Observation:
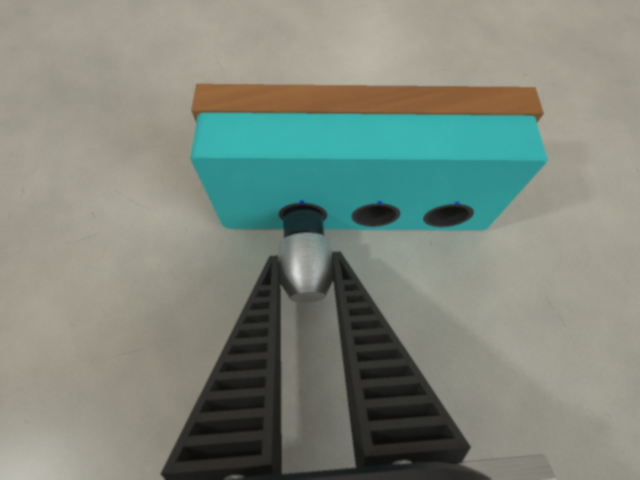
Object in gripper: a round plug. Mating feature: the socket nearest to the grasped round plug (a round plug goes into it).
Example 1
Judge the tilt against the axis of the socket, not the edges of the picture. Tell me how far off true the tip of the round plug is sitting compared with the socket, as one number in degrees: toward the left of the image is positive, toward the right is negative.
4°
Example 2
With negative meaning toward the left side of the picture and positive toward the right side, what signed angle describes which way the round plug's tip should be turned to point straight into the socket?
+4°
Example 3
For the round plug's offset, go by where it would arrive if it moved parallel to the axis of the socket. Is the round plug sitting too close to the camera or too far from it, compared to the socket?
Too close
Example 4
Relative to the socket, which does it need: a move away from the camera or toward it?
away
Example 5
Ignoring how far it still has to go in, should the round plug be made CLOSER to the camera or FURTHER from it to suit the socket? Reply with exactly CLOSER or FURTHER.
FURTHER
